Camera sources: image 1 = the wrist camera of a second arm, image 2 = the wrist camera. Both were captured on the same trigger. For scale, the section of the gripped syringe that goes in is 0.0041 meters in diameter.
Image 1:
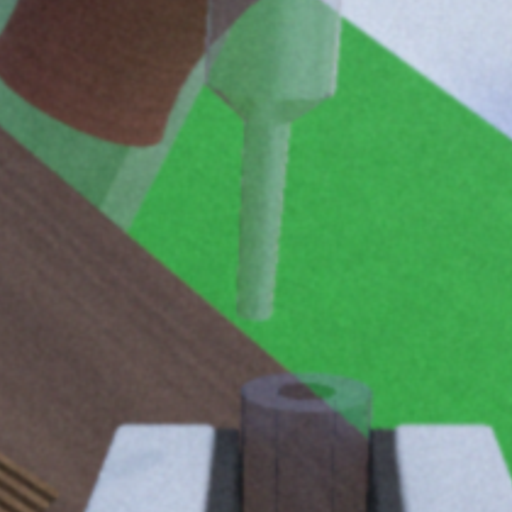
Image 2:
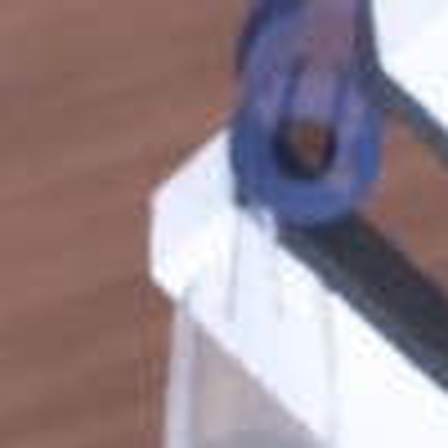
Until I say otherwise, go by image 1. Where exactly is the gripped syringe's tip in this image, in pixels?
(253, 314)
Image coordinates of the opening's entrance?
(306, 391)
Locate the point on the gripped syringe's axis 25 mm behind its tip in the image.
(272, 43)
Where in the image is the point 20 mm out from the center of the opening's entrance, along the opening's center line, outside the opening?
(311, 182)
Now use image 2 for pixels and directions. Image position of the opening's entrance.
(303, 149)
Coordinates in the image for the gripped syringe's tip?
(253, 224)
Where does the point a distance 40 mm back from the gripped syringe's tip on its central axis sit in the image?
(255, 436)
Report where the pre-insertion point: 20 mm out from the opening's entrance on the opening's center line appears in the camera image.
(286, 234)
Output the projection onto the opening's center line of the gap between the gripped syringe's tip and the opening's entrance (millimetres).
7.5 mm
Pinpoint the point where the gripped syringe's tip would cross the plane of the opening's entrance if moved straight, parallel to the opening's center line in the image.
(260, 193)
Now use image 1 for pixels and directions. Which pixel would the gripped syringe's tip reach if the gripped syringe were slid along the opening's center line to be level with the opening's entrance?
(252, 391)
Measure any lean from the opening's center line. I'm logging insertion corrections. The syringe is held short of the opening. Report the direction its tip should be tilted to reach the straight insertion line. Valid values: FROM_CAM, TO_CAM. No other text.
TO_CAM
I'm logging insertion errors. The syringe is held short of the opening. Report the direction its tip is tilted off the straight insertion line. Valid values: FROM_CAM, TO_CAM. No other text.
FROM_CAM
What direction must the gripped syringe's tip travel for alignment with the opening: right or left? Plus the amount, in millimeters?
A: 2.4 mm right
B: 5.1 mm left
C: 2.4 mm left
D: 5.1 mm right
D
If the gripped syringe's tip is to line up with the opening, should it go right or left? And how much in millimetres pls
right, 5.1 mm
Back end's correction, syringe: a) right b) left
b
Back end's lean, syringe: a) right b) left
a
